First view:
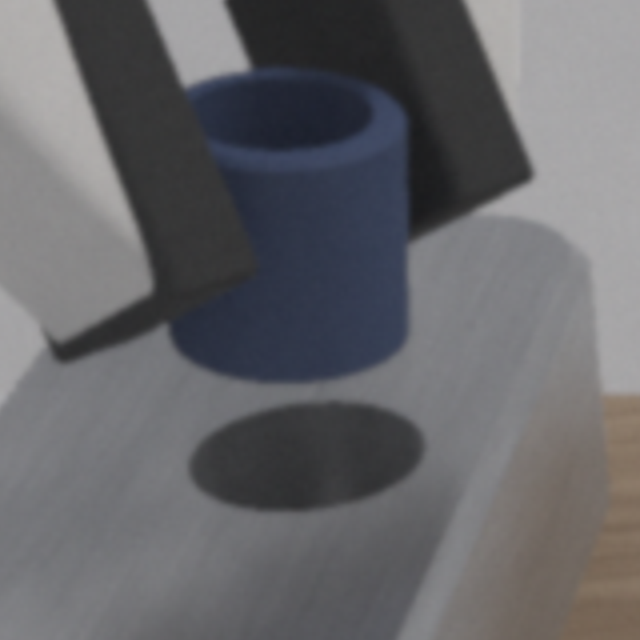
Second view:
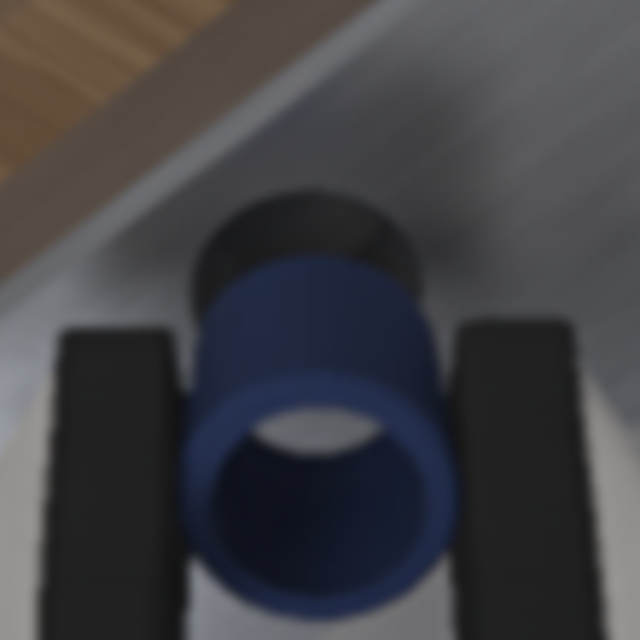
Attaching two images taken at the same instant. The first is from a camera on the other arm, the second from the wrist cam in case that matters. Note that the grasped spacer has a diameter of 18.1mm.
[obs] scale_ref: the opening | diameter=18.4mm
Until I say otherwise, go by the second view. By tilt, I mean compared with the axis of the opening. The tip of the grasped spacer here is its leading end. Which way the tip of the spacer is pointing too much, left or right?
It points too much to the right.

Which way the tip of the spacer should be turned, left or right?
It should be turned to the left.

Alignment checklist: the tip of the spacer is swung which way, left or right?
right

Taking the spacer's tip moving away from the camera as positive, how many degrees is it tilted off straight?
4°

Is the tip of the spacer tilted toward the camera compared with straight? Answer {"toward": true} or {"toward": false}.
{"toward": false}
